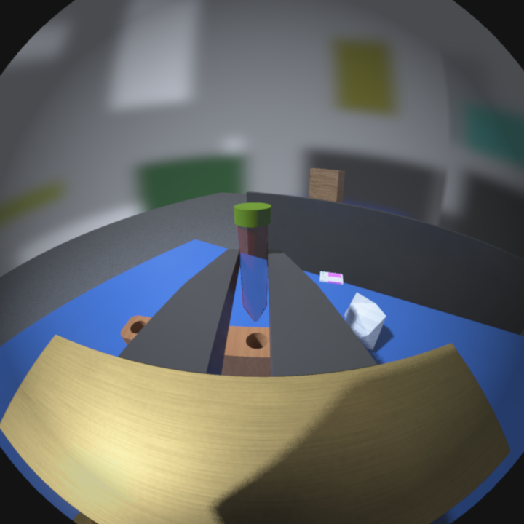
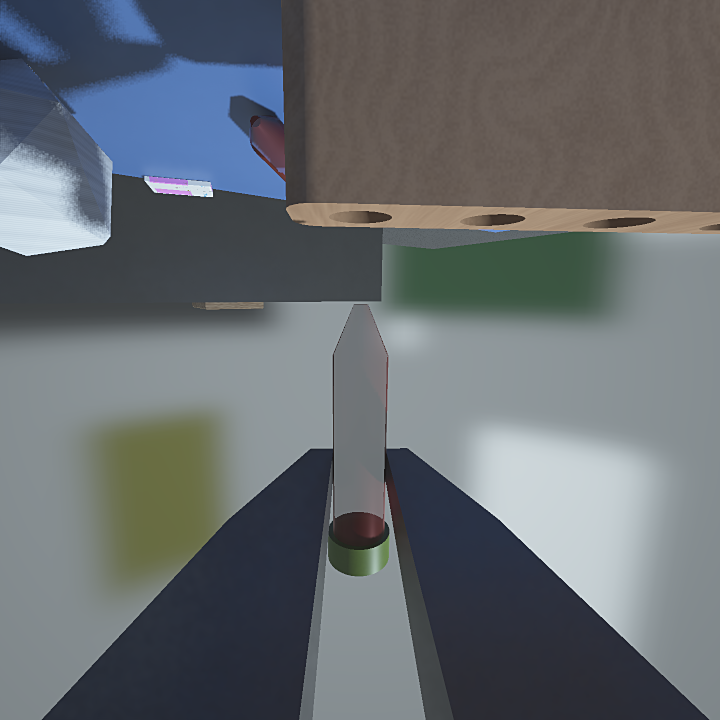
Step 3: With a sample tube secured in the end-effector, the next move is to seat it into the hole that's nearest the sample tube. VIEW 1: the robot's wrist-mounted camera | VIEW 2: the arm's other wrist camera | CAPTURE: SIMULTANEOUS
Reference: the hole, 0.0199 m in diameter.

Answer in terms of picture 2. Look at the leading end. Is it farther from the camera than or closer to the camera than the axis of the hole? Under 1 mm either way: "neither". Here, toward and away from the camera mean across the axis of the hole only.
neither
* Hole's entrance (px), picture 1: [256, 340]
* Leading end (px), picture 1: [255, 319]
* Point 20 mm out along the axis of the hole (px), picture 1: [256, 325]
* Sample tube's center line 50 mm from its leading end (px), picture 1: [253, 266]
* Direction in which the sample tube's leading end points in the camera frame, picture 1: [0.00, 0.89, 0.46]
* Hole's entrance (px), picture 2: [360, 217]
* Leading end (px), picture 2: [361, 304]
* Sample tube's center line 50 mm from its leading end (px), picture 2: [359, 448]
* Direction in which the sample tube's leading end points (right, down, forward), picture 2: [0.01, -0.98, -0.18]
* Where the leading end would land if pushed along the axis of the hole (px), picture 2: [361, 217]
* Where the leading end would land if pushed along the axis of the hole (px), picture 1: [256, 340]

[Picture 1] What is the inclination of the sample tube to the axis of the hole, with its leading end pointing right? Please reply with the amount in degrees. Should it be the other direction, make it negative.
0

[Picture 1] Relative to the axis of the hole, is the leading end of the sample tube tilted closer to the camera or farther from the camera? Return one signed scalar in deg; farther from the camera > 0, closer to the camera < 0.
0
